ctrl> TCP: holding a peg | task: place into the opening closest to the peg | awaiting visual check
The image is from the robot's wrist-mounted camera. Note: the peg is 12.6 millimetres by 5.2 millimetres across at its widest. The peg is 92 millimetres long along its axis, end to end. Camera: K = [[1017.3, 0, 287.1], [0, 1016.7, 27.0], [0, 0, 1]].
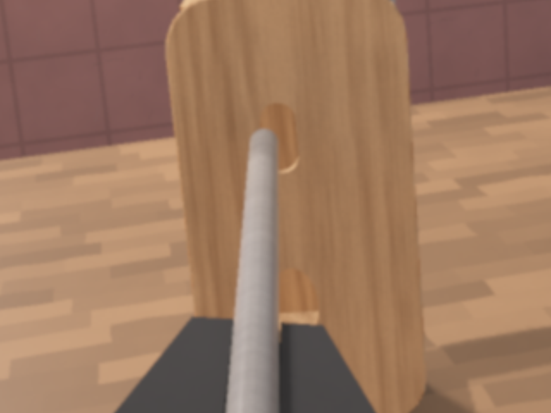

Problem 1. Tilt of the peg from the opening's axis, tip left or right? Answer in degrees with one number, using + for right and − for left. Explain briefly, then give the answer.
Tip at [262, 161]
50 mm back along its center line: [257, 280]
If it were straight, that would be at [248, 287]
The difference has a component of 8.2 px right
At about 7.39 px/mm, that's 8.2 / 7.39 = 1.1 mm
Its tail end leans asin(1.1 / 50) = 1° that way, so its tip points left
Answer: -1

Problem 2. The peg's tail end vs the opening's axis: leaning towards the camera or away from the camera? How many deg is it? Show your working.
If it were straight, the peg would be seen about 20° from end-on
It's seen about 19° from end-on
Its tail end leans 20 - 19 = 1° towards the camera, so its tip points away from the camera
Answer: Towards, 1°

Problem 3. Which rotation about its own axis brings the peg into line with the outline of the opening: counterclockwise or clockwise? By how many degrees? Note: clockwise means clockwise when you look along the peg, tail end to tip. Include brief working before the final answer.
Across its tip, its midline runs from [248, 161] to [277, 162]
Matched to the opening, that would run from [248, 163] to [276, 160]
So it's rolled about 9° clockwise
Answer: Counterclockwise, 9°

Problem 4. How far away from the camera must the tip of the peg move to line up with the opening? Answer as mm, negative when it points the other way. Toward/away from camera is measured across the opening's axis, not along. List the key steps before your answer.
Tip at [262, 161], opening at [279, 138]
Gap along the axis ≈ 11.2 mm
Pushed straight in, it lands at [265, 142]
Its miss has a component of 5.4 px away from the camera
Scale that way ≈ 4.91 px/mm
Offset = 5.4 / 4.91 = 1.1 mm
Answer: -1.1
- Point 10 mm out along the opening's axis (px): [278, 155]
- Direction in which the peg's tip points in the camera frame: [-0.01, -0.19, 0.98]
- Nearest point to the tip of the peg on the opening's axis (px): [277, 157]
